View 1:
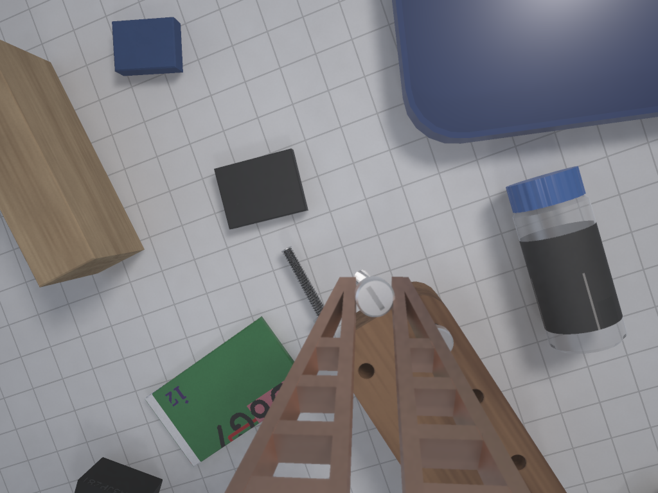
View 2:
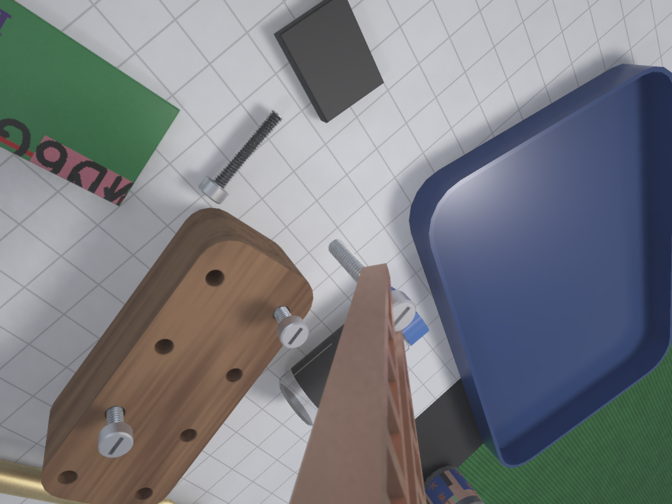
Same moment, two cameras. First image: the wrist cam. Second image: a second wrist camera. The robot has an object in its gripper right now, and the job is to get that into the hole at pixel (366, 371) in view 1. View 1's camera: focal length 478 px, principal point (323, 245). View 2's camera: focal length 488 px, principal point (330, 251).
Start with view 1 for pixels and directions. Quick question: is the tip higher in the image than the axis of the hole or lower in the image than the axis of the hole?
Higher

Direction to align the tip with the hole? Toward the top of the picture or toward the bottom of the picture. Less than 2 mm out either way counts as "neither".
Down

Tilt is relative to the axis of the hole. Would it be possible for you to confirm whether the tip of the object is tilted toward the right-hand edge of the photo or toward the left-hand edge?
It is tilted toward the left-hand edge.

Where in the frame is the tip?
(361, 277)

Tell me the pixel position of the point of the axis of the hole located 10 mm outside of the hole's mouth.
(365, 379)

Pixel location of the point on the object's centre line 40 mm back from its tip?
(374, 296)

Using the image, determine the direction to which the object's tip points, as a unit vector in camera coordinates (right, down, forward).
[-0.01, -0.07, 1.00]

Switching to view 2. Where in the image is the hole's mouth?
(214, 278)

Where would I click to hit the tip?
(335, 246)

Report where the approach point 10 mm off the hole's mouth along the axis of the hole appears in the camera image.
(220, 291)

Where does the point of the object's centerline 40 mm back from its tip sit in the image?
(394, 311)

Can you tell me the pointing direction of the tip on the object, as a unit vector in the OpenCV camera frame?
[-0.42, -0.48, 0.77]

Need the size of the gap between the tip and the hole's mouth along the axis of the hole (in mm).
17.6 mm

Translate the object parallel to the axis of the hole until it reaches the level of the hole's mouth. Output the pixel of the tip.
(317, 228)

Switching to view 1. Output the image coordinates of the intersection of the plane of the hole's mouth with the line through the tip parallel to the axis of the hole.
(362, 271)

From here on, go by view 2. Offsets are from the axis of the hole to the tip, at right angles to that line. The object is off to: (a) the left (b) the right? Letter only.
b

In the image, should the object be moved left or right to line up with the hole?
Left
